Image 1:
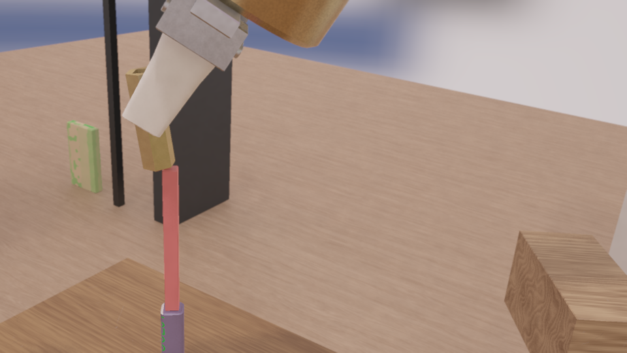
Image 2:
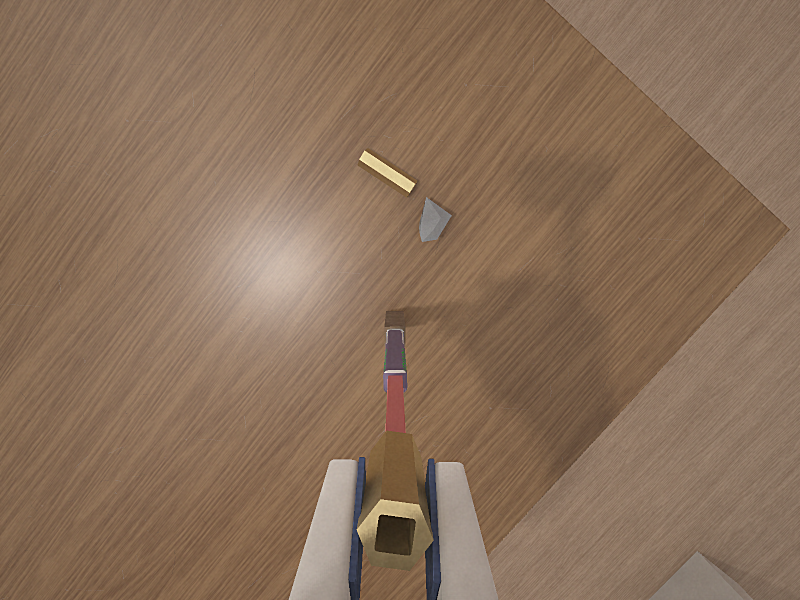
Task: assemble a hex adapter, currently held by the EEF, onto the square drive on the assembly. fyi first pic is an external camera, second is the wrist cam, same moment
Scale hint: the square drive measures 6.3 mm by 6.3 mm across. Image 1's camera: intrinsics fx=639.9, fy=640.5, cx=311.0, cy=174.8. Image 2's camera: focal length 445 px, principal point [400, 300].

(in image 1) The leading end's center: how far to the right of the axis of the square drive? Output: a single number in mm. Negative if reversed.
-4.5

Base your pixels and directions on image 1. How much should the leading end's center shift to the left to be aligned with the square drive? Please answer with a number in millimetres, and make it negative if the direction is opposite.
-4.5

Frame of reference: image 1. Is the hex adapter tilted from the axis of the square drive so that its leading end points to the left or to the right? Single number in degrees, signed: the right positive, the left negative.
8.1

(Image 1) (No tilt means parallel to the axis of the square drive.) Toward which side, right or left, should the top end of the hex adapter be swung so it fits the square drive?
right

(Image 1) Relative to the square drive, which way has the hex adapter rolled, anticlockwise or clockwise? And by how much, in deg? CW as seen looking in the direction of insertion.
clockwise, 8.4°

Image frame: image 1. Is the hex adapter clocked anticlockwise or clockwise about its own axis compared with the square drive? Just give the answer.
clockwise

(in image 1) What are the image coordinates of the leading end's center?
[159, 165]

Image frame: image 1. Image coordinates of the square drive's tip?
[170, 167]

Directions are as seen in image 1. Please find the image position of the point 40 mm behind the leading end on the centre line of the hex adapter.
[143, 73]

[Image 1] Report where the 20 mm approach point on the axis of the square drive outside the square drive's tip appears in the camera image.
[169, 123]

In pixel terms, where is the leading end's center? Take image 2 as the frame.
[396, 453]

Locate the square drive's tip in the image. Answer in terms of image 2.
[395, 467]

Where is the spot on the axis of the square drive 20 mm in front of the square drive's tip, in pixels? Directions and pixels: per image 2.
[396, 512]

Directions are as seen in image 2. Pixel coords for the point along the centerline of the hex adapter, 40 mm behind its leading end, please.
[395, 531]

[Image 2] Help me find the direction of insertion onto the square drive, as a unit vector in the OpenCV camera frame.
[-0.01, -0.15, 0.99]

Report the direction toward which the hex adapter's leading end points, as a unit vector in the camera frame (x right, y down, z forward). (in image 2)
[0.00, -0.01, 1.00]

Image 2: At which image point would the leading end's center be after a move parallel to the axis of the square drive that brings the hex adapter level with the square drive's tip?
[396, 451]

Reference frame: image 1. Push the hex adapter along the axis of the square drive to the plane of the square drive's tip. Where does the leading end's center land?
[159, 167]

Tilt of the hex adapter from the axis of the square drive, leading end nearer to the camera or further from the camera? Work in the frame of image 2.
further

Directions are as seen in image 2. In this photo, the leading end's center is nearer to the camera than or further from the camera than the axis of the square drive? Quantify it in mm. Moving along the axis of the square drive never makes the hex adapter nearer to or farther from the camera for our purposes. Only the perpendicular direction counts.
nearer, 4.5 mm
